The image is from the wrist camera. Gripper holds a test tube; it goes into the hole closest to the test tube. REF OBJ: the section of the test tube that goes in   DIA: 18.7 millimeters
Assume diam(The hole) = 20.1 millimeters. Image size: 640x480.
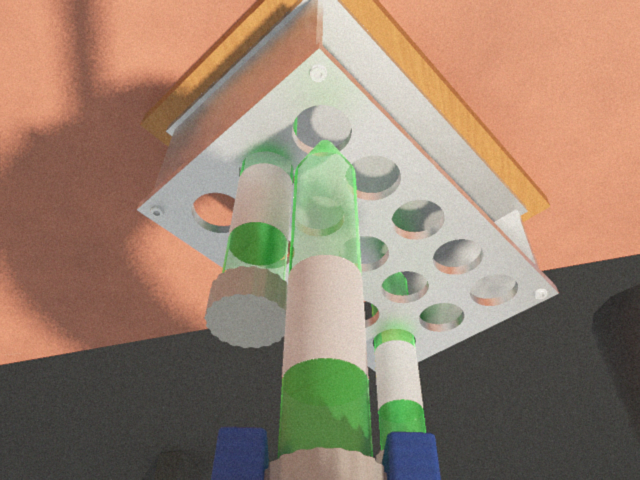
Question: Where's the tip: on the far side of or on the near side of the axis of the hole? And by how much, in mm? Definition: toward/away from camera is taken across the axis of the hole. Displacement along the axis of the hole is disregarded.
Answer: far side, 1 mm

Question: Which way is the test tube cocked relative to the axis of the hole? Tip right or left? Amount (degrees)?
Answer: 0 degrees

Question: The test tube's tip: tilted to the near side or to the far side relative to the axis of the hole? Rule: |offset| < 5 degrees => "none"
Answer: none

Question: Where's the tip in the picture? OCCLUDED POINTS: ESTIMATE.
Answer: [325, 145]

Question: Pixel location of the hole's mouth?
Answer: [321, 131]

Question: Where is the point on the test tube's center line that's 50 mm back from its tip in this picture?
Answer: [325, 253]

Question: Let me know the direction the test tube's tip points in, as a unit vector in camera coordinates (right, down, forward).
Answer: [0.01, -0.69, 0.73]

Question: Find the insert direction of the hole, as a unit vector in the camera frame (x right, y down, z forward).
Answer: [0.01, -0.68, 0.73]

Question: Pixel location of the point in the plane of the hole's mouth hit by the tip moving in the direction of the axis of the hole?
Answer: [325, 133]

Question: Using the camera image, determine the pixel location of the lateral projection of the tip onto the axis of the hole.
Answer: [321, 143]

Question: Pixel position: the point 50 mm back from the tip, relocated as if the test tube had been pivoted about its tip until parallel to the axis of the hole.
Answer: [323, 252]
